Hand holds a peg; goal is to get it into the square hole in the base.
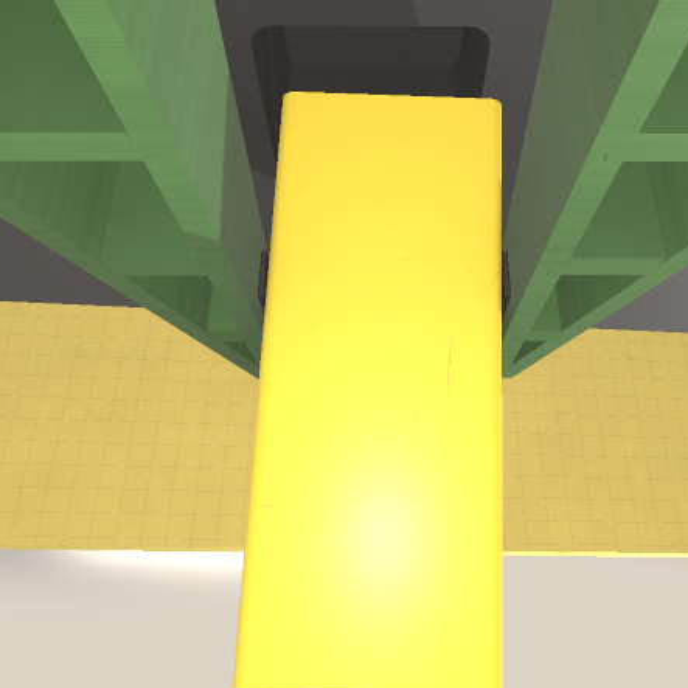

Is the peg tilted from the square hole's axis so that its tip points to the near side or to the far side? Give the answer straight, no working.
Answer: Near side

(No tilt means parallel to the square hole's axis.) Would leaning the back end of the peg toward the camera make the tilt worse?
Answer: No

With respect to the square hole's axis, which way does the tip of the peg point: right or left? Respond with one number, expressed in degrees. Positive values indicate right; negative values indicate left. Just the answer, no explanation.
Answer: 2

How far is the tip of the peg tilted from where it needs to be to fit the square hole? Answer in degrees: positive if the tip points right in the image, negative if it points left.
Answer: +2°

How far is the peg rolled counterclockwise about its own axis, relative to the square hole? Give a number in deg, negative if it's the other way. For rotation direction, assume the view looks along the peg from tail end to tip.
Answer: 0

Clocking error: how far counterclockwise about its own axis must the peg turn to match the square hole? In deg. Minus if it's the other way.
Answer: 0
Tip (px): (391, 155)
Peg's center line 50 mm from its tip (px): (380, 438)
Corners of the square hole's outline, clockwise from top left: (247, 25), (493, 26), (466, 189), (280, 189)
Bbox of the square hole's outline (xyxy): [247, 25, 493, 189]
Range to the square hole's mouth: 12.8 cm
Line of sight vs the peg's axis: 59°
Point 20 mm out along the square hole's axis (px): (371, 211)
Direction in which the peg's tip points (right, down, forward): [0.04, -0.97, 0.24]
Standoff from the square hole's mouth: 5.1 mm
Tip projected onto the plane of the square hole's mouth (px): (391, 133)
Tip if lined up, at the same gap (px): (372, 141)
